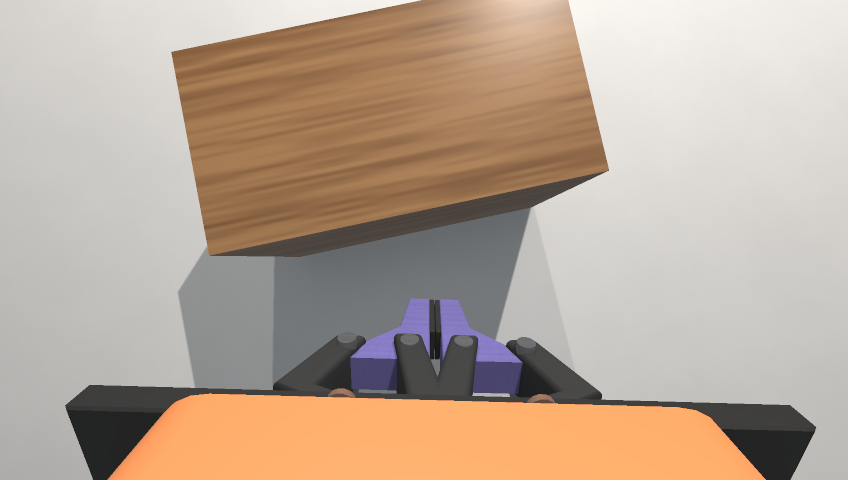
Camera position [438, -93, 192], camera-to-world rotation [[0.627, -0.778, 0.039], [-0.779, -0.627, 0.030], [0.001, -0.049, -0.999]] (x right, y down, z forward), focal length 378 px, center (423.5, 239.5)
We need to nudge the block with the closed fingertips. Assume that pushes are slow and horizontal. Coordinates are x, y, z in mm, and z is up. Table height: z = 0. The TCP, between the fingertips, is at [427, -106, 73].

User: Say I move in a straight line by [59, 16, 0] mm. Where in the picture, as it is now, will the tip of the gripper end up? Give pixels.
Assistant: [509, 134]

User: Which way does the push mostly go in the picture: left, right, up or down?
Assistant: up

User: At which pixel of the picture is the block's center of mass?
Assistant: [397, 149]

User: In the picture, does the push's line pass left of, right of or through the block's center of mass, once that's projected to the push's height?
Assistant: Right of it

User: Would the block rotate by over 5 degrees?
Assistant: Yes
